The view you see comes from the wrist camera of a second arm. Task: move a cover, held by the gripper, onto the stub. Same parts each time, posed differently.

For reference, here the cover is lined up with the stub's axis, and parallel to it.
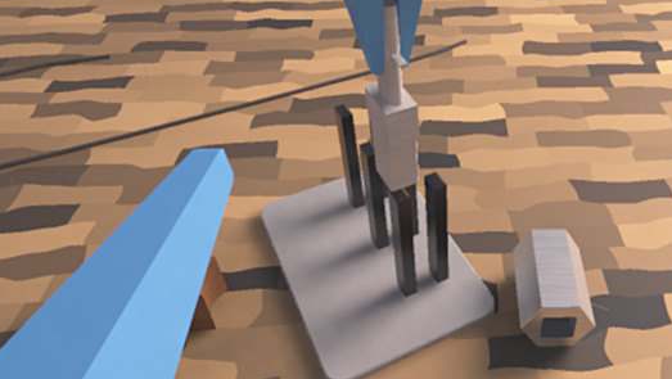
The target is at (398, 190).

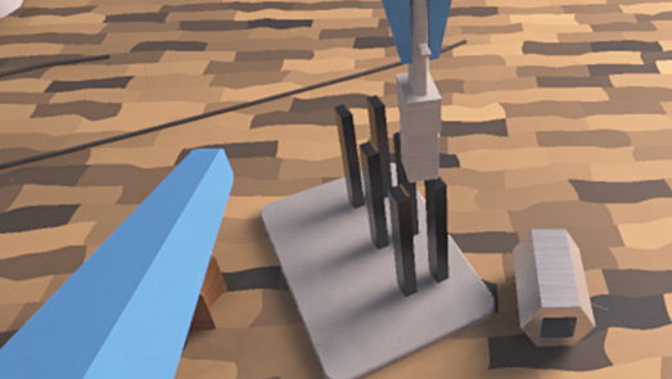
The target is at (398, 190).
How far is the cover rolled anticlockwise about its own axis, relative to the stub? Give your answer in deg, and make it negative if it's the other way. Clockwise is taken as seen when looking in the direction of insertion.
-12

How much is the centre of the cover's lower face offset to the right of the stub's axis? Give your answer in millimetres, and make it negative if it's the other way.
7.9

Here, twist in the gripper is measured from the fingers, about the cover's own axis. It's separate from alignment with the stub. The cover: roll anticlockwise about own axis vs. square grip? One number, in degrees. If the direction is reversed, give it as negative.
0
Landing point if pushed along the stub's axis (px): (421, 189)
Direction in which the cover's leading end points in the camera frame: [-0.05, 0.80, 0.59]

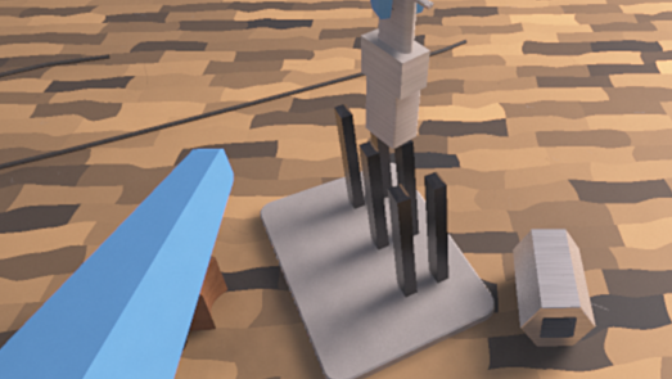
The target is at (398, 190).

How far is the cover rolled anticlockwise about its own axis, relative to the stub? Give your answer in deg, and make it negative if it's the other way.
18

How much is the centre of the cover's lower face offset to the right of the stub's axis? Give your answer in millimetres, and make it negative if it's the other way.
-0.9

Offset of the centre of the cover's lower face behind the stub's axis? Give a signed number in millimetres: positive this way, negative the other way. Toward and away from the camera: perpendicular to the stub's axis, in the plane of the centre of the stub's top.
-2.9
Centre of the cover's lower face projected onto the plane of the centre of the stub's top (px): (396, 196)
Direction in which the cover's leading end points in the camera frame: [-0.13, 0.76, 0.64]

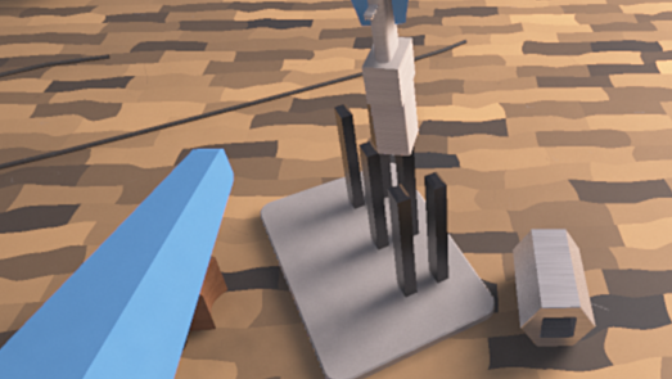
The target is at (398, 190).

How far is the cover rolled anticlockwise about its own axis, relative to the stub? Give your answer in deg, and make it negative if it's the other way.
-37

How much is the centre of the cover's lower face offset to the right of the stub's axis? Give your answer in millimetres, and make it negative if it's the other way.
1.3

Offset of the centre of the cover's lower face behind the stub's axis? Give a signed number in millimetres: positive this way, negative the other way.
-4.1
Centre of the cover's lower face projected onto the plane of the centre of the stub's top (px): (403, 198)
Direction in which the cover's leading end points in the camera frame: [0.01, 0.78, 0.62]

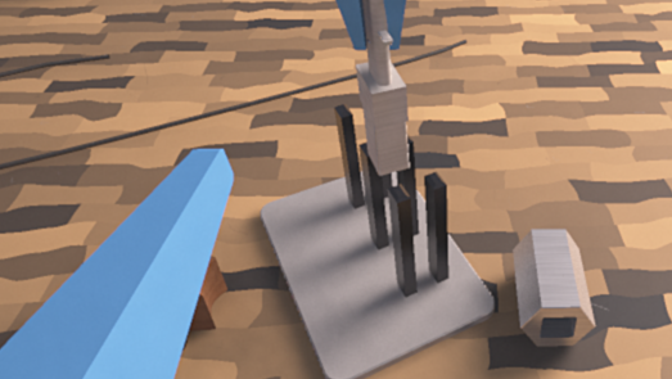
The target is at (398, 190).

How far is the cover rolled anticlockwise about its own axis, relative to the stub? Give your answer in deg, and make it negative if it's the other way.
-5

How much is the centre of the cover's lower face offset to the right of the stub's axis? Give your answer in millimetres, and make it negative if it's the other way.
-2.6

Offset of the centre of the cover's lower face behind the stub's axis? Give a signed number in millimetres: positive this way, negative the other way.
-1.4

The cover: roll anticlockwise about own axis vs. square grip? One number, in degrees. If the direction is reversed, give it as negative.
20
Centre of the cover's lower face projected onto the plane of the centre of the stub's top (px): (391, 194)
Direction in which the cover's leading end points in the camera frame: [-0.02, 0.79, 0.61]

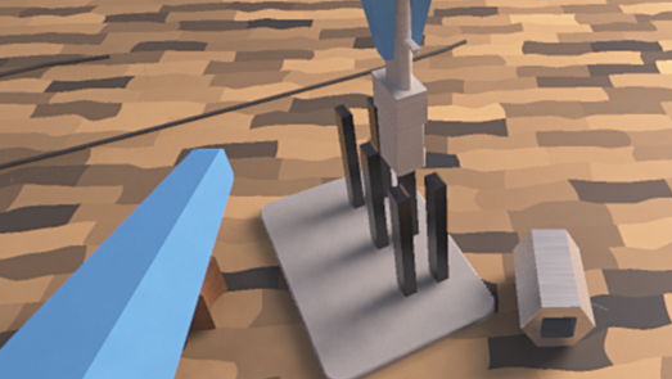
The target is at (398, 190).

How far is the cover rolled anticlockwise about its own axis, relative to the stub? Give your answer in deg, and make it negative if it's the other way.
3

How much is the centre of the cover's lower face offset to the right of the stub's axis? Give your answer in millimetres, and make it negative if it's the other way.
2.2

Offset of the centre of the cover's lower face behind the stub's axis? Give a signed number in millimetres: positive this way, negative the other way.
2.9

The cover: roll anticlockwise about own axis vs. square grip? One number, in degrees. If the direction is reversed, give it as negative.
3
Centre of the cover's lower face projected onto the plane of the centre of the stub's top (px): (404, 184)
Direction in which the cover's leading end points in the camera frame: [-0.05, 0.77, 0.63]

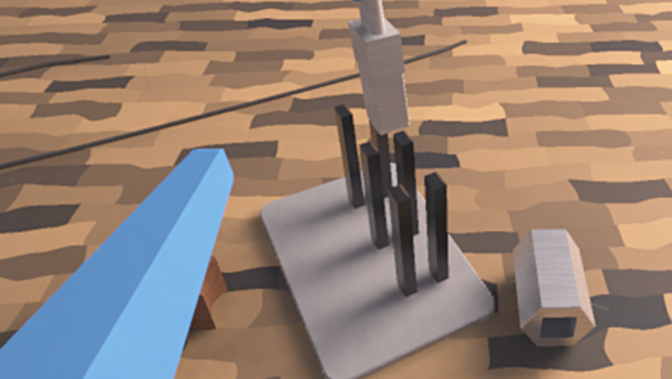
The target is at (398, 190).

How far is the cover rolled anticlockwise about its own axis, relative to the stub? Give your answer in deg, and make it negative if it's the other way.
-2

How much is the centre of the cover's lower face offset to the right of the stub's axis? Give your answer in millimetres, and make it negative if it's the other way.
-1.5

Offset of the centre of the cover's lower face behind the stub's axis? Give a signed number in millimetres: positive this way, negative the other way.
3.4
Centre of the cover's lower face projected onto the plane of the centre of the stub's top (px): (394, 184)
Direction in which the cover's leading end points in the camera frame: [0.05, 0.83, 0.56]

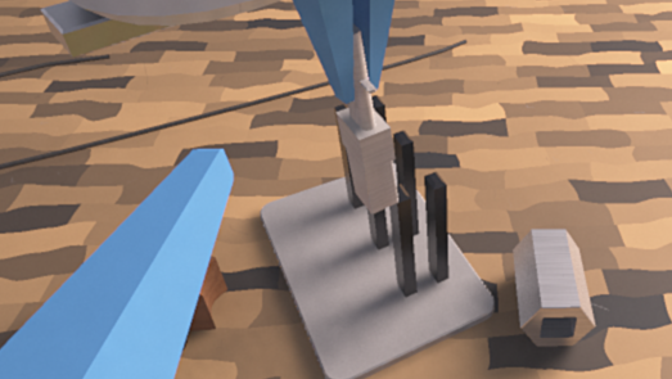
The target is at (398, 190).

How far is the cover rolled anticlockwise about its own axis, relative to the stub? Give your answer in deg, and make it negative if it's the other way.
4

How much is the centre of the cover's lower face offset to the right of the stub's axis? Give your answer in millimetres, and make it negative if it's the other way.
-7.8

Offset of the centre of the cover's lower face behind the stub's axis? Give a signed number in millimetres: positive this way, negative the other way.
-2.8

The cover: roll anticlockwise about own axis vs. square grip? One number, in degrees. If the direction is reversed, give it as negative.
-11
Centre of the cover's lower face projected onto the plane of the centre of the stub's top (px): (377, 198)
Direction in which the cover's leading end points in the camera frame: [0.03, 0.79, 0.62]
